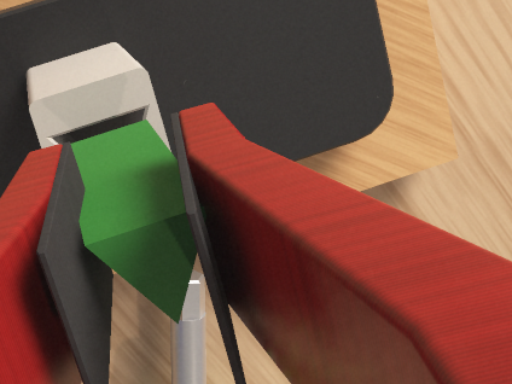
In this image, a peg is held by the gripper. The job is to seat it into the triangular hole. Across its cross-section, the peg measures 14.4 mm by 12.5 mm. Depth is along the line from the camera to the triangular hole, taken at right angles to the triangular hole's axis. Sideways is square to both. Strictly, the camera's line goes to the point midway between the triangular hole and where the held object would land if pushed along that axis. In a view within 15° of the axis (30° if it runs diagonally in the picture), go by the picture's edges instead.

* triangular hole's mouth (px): (107, 149)
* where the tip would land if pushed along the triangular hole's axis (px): (108, 149)
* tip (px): (111, 156)
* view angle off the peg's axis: 16.4 degrees
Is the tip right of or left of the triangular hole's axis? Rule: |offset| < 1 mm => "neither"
neither
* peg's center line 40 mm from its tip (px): (152, 246)
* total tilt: 0.2 degrees
